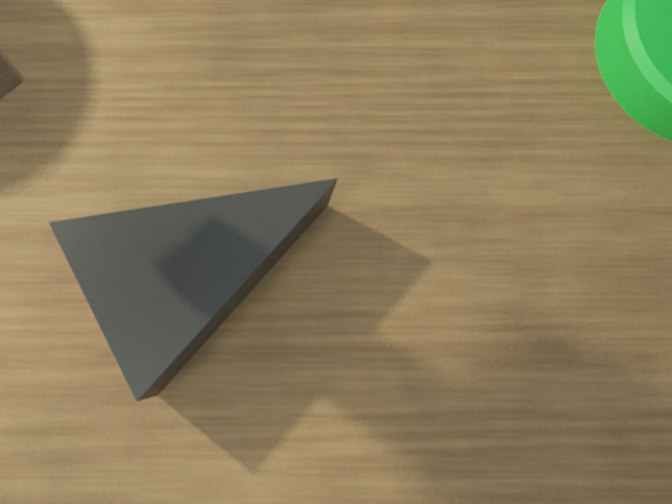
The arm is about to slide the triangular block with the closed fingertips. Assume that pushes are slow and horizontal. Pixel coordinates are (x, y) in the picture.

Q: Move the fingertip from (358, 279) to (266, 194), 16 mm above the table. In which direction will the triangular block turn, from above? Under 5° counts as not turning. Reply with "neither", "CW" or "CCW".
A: CCW
